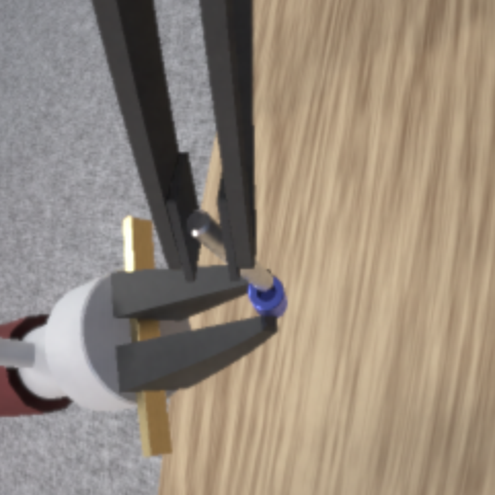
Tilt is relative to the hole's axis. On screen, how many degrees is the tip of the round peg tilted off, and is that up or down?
2°, down
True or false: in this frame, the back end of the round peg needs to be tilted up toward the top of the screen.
False
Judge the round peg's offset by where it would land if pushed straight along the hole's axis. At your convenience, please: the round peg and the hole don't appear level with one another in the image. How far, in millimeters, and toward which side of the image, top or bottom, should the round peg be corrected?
Toward the bottom, 2 mm
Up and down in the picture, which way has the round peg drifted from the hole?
Up
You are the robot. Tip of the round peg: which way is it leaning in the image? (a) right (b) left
a
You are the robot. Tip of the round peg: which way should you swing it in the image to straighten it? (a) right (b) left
b
